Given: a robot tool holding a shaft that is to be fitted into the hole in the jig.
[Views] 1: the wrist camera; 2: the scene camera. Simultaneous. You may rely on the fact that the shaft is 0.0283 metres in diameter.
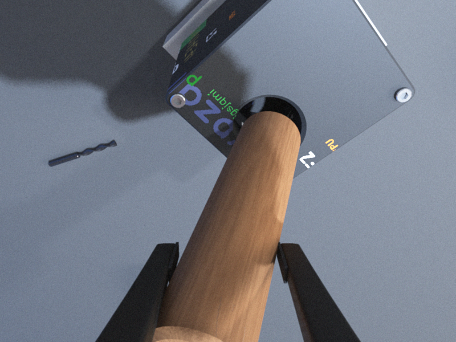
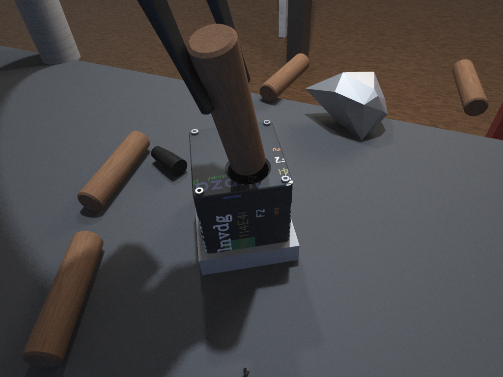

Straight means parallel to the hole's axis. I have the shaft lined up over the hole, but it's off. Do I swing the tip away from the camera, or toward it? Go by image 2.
Toward the camera.
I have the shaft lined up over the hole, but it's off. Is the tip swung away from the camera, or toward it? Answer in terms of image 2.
Away from the camera.
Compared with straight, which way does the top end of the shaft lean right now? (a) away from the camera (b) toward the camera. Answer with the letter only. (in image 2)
b
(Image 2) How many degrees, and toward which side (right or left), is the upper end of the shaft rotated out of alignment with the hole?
8.0° to the left
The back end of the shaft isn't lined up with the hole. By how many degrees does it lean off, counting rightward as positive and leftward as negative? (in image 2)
-8.0°
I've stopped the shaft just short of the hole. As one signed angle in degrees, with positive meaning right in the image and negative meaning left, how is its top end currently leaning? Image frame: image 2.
-8.0°
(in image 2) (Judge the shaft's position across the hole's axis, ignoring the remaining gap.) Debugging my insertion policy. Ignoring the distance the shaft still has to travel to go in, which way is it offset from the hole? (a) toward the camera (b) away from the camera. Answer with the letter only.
b
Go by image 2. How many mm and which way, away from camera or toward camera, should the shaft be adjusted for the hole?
0.8 mm toward the camera.
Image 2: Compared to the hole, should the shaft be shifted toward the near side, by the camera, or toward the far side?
Toward the near side, 0.8 mm.
